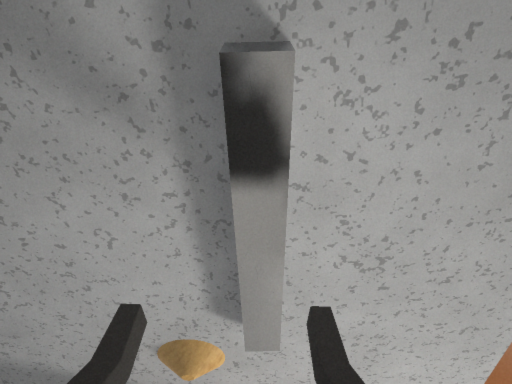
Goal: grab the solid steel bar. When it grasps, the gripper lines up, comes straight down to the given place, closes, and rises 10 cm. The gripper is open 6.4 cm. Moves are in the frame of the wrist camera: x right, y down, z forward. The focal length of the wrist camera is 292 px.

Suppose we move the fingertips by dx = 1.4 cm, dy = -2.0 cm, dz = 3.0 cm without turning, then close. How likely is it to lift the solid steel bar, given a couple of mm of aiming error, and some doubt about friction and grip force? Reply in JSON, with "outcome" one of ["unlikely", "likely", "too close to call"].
{"outcome": "likely"}
